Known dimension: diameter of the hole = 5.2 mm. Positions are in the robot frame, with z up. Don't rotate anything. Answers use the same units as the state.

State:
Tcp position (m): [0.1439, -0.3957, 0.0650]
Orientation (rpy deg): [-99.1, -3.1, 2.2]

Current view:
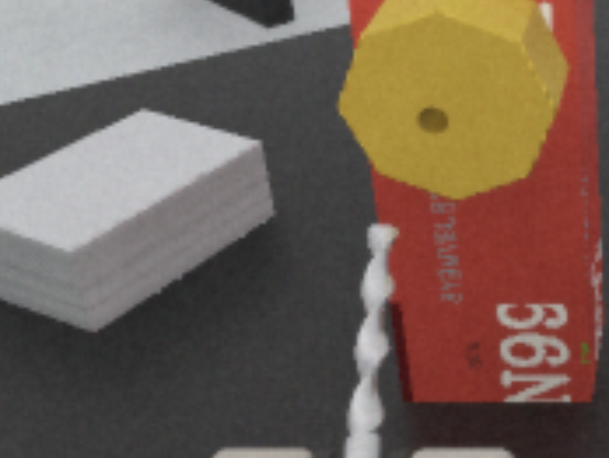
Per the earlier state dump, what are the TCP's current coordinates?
[0.1439, -0.3957, 0.0650]
